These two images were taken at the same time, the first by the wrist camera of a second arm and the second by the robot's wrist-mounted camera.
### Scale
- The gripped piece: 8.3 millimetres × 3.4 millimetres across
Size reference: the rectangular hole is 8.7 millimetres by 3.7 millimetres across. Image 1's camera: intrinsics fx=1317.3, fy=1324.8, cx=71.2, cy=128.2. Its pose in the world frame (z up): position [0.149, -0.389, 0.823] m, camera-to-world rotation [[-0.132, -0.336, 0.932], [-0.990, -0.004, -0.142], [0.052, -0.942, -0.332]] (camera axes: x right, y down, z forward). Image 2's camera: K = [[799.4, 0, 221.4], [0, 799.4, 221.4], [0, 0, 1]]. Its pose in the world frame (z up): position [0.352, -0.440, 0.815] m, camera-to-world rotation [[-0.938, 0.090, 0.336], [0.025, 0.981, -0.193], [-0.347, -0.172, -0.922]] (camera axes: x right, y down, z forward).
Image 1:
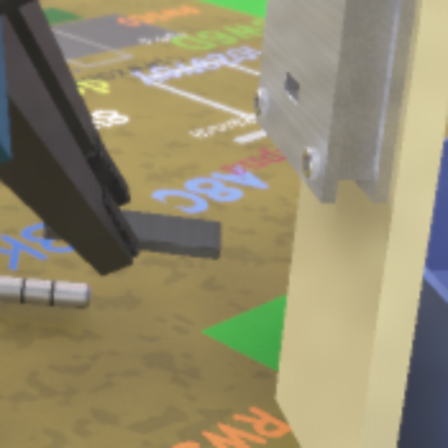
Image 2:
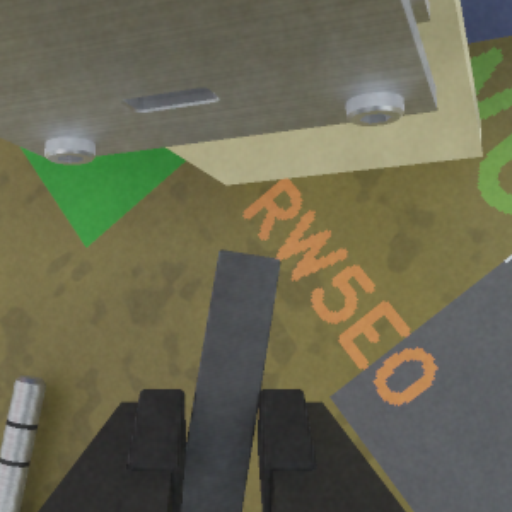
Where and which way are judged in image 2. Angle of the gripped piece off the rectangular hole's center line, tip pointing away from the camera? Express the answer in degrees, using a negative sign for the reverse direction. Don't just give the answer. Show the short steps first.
If it were straight, the gripped piece would be seen about 81° from end-on
It's seen about 81° from end-on
Its back end leans 81 - 81 = 0°
So: 0
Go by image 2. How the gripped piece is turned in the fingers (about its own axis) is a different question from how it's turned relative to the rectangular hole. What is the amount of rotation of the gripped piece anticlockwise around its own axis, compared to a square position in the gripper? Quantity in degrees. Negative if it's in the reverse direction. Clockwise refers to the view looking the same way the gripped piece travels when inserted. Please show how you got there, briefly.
Across its tip, its midline runs from (219, 250) to (280, 260)
Square in the fingers, that would run from (219, 250) to (280, 260)
So it's rolled about 0°
So: 0
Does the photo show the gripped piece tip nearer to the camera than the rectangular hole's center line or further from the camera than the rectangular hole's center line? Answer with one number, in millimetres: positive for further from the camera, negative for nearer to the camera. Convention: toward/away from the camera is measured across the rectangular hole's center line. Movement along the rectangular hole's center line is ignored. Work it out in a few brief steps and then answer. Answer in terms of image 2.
Image 2: tip at (249, 255), rectangular hole at (170, 100)
Image 1: tip at (219, 240), rectangular hole at (291, 87)
Let g be the gap along the axis, d the offset away from image 2's camera, and s the offset to the right in image 2
s ≈ 8.5 mm
In image 2 it looks 20.4 mm out along the axis: 0.94 g + 0.34 d - 0.02 s = 20.4
In image 1 it looks 30.8 mm across the axis (down is positive): 0.79 d + 0.62 s = 30.8
Solving: g = 10.2 mm, d = 32.3 mm
So: 32.3
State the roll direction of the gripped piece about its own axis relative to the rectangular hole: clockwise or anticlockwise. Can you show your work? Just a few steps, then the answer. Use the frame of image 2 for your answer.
Across its tip, its midline runs from (219, 250) to (280, 260)
Matched to the rectangular hole, that would run from (221, 252) to (279, 258)
So it's rolled about 20° clockwise
So: clockwise
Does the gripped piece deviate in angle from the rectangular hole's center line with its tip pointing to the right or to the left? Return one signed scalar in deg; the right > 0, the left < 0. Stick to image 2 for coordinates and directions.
11
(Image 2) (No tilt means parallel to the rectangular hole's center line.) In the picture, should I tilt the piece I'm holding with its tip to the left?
Yes
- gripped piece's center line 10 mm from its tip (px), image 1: (170, 234)
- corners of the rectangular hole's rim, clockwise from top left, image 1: (286, 71), (299, 84), (296, 103), (284, 89)
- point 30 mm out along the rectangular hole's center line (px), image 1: (137, 85)
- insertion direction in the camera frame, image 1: [0.99, 0.00, 0.14]
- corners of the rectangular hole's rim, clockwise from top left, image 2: (120, 101), (204, 87), (219, 100), (137, 112)
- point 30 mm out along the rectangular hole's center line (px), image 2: (174, 423)
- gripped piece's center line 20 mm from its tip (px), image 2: (225, 407)
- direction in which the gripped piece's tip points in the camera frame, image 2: [0.17, -0.97, 0.18]
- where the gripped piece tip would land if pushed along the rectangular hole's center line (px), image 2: (247, 181)
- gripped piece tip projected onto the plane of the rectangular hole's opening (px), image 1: (268, 240)
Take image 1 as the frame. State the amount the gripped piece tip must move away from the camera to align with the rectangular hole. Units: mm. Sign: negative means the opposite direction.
-15.3
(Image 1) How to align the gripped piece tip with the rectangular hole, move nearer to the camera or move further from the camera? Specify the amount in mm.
15.3 mm nearer
